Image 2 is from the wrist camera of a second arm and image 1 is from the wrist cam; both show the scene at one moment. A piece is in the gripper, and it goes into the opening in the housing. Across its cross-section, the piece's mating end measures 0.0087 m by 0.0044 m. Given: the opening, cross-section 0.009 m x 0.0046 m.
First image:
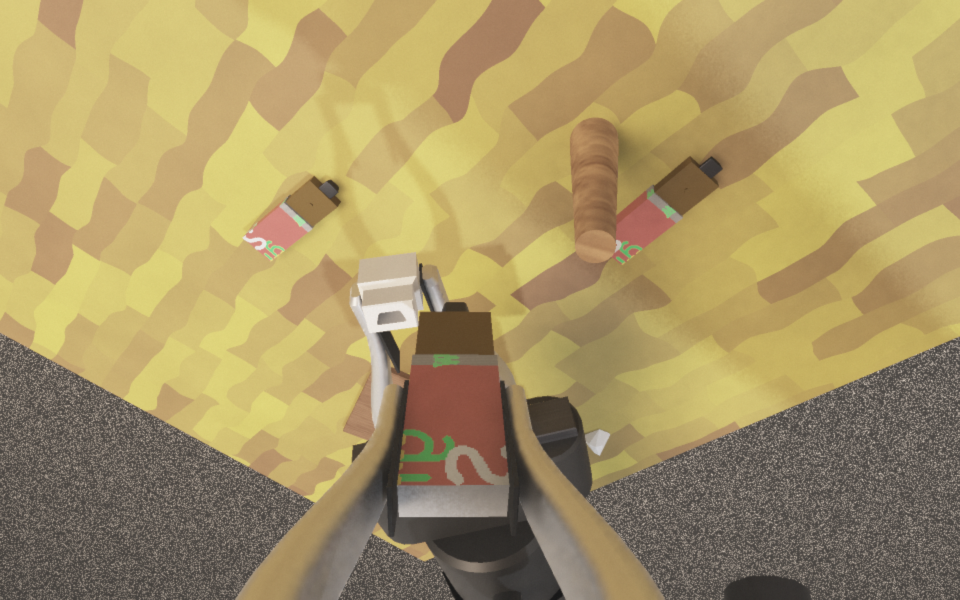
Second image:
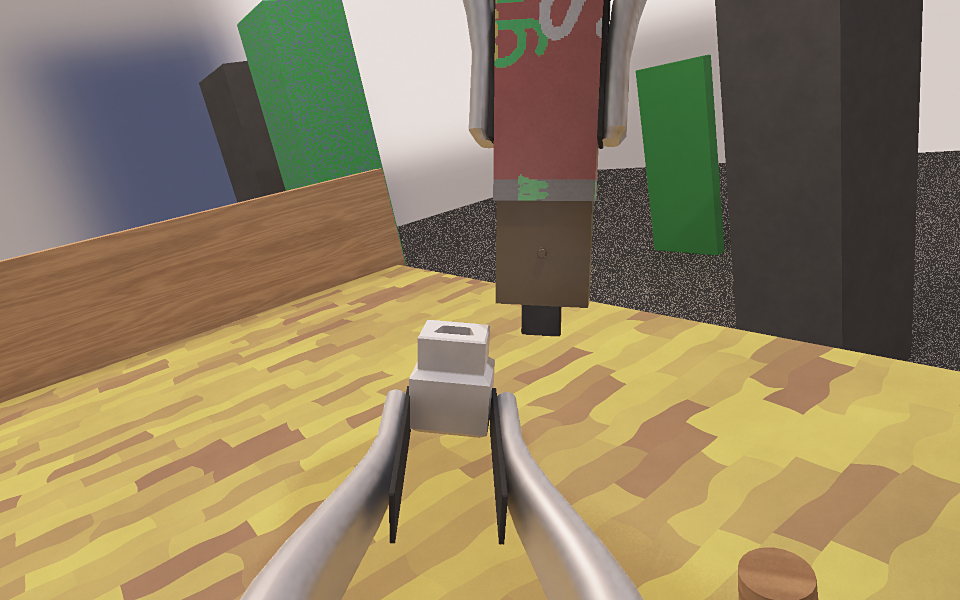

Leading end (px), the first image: (455, 308)
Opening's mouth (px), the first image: (390, 317)
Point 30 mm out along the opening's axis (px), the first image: (388, 394)
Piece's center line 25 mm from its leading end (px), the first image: (454, 358)
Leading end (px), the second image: (541, 333)
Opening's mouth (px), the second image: (455, 330)
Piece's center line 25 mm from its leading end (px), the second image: (544, 220)
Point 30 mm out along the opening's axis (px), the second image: (459, 196)
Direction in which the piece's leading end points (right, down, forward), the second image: [-0.01, 0.98, 0.18]
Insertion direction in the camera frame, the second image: [-0.05, 0.94, 0.33]
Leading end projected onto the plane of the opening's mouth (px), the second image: (541, 336)
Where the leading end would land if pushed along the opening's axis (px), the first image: (455, 306)

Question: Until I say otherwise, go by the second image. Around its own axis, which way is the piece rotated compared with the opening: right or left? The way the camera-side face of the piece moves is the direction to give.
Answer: Left

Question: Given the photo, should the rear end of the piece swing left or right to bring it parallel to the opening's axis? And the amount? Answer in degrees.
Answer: 2.7 degrees right

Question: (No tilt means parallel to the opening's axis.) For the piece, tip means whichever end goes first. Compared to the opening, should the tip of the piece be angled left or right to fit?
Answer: Left.

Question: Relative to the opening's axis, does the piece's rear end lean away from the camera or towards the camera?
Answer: Away

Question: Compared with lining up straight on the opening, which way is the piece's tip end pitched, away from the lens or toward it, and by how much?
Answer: Toward the lens, 9.1°
